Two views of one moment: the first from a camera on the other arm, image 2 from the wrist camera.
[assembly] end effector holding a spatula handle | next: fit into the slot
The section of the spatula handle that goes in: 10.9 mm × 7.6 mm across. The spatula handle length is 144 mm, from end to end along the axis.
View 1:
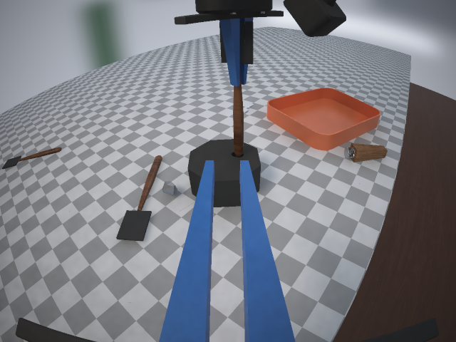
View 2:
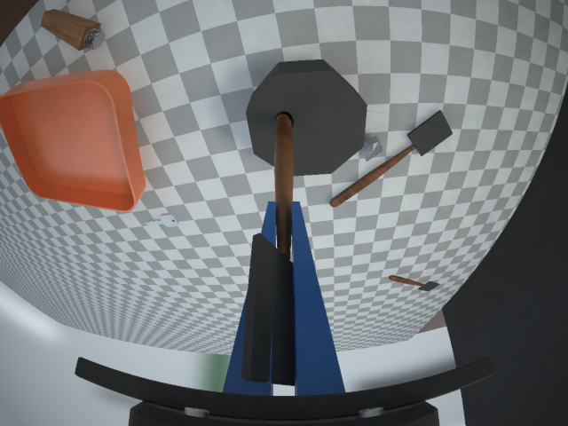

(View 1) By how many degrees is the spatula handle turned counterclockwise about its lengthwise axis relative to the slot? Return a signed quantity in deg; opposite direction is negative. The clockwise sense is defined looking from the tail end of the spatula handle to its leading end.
4
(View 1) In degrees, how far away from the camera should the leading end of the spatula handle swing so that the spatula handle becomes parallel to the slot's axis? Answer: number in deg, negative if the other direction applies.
0
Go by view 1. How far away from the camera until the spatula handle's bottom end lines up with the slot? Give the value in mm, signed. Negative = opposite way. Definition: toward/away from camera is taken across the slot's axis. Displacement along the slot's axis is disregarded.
0.6
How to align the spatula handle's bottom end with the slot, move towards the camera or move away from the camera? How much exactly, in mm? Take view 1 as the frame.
away, 0.6 mm
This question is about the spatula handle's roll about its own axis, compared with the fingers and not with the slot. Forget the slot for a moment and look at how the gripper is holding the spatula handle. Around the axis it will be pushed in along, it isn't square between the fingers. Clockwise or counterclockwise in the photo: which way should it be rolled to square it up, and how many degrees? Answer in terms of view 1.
clockwise, 32 degrees
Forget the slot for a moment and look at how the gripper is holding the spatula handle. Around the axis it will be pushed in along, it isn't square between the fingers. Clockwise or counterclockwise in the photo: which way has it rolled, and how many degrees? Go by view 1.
counterclockwise, 32 degrees
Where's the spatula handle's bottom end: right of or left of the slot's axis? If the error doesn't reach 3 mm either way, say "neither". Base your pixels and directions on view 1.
neither
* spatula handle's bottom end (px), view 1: (238, 154)
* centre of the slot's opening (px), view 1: (237, 154)
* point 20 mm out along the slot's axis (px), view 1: (237, 139)
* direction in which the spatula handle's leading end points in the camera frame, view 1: [0.04, 0.78, 0.63]
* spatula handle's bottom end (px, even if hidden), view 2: (284, 118)
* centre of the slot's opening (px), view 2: (285, 120)
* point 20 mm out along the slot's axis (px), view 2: (285, 135)
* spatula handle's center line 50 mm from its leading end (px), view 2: (284, 162)
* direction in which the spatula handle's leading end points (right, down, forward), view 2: [0.00, -0.72, 0.69]
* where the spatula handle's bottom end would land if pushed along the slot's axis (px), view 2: (284, 118)
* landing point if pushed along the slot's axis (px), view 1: (238, 154)
